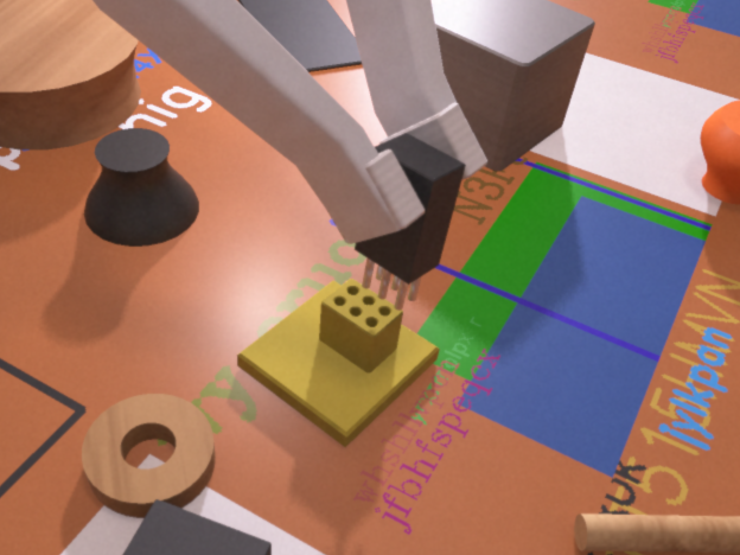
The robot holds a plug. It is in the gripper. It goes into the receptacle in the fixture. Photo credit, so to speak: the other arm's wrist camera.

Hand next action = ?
Tilt the plug's top 3° left and 7° toward the camera, pivoting on its leading end. Twist it 3° counterclockwise, as seen from its top. Shift the plug 5.9 mm left and 0.6 mm away from the camera. Then slide it straight in.
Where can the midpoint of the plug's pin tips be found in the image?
(388, 292)
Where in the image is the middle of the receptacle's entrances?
(362, 305)
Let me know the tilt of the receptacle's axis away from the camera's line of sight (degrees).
44
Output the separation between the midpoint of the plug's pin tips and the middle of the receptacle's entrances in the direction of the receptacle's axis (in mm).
6.5
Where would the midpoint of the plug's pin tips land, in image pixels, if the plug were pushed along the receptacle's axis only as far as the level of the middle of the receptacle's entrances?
(385, 311)
